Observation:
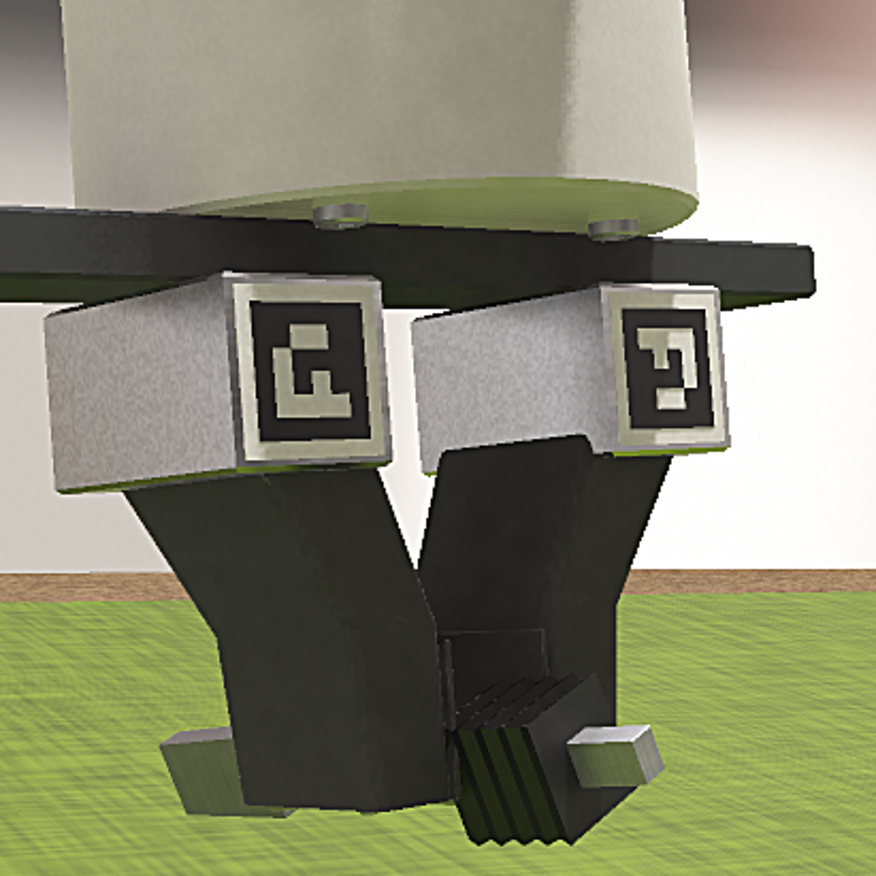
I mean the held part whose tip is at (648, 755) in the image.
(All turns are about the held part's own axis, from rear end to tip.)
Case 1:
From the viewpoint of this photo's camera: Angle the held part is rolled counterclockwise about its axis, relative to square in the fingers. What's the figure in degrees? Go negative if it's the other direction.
21
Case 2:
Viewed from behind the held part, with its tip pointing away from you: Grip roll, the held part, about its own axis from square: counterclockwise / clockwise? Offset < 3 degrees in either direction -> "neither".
Clockwise
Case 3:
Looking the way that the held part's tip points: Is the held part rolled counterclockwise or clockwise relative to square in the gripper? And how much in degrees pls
Clockwise, 21 degrees
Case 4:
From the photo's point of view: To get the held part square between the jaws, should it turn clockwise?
Yes
